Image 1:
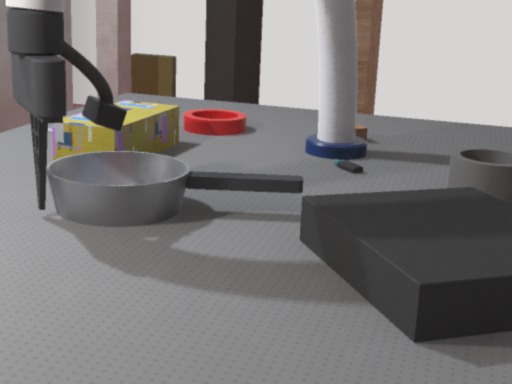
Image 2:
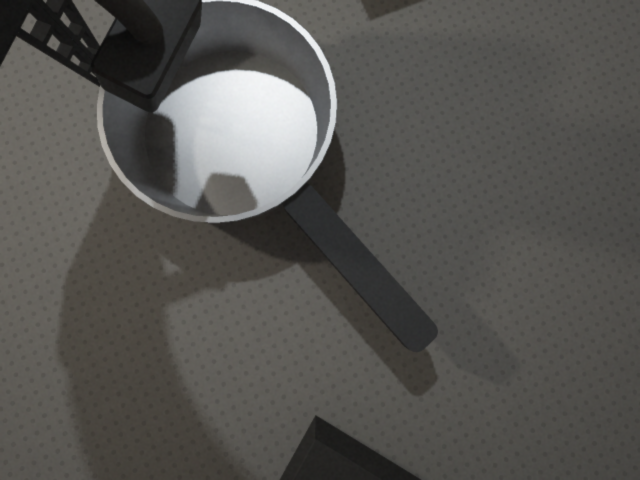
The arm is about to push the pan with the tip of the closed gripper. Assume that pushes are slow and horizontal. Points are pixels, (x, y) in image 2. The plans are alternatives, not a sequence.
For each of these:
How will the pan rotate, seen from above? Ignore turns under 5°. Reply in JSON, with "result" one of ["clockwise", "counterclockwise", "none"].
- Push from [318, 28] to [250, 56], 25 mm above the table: {"result": "counterclockwise"}
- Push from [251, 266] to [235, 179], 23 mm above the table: {"result": "none"}
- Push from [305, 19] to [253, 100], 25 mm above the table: {"result": "none"}
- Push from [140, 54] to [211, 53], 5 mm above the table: {"result": "clockwise"}
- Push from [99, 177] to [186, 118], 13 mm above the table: {"result": "clockwise"}
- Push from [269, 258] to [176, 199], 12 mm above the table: {"result": "clockwise"}
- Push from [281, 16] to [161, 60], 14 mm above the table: {"result": "counterclockwise"}
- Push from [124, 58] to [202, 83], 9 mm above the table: {"result": "clockwise"}
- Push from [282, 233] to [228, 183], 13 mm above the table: {"result": "clockwise"}
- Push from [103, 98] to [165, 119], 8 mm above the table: {"result": "none"}
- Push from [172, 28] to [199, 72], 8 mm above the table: {"result": "none"}
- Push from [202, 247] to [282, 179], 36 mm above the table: {"result": "counterclockwise"}
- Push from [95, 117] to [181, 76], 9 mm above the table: {"result": "clockwise"}
